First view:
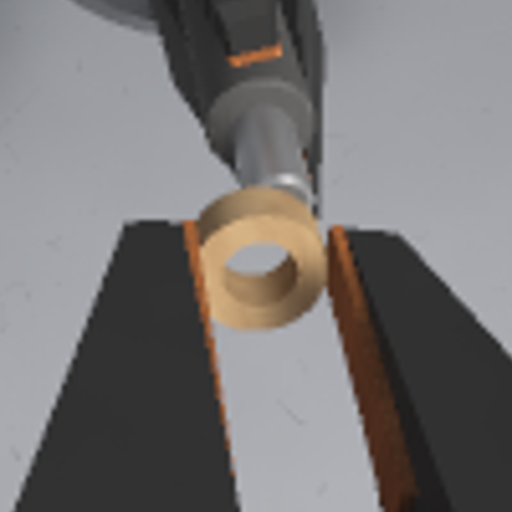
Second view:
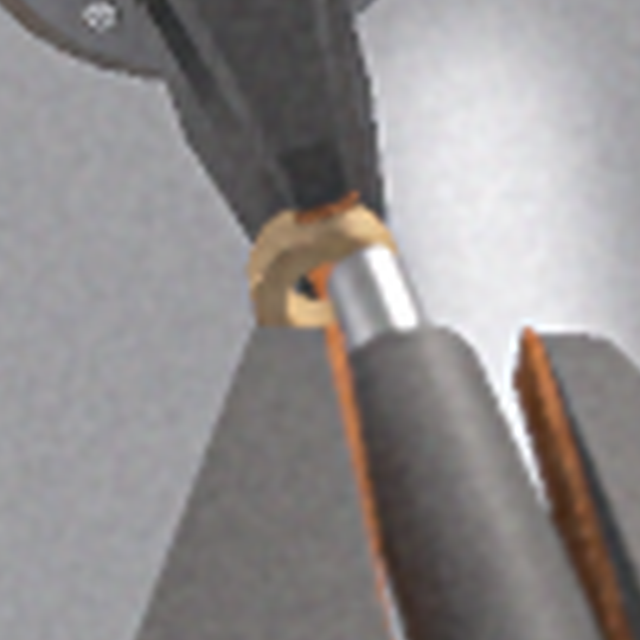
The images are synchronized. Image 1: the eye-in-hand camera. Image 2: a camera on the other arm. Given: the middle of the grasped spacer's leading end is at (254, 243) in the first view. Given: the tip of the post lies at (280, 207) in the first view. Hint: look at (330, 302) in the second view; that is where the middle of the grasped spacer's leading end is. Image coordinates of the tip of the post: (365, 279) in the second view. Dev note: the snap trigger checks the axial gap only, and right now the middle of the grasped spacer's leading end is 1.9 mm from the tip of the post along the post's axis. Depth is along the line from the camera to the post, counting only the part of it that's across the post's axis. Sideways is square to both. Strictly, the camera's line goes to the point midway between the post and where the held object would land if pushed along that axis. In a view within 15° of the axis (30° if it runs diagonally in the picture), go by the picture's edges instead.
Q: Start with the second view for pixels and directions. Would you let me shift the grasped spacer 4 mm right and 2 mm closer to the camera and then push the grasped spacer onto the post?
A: Not yet. Tilt the grasped spacer's back end 5 degrees left and 2 degrees closer to the camera, pivoting on its leading end. Then make that move, and slide it straight on.
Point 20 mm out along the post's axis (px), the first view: (309, 328)
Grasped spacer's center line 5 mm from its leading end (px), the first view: (259, 269)
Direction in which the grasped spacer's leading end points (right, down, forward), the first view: [0.08, -0.58, 0.81]
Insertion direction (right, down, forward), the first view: [0.04, -0.65, 0.76]
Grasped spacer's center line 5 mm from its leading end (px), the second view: (324, 272)
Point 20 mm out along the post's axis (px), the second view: (321, 168)
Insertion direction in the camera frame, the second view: [0.08, 0.63, -0.77]
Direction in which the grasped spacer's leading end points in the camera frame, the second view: [-0.01, 0.63, -0.78]
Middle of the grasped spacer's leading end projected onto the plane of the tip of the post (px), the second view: (334, 314)
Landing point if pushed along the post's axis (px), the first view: (252, 232)
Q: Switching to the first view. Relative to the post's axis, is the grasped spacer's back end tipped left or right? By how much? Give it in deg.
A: 0 degrees
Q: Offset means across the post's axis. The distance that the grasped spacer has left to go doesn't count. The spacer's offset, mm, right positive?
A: -4 mm
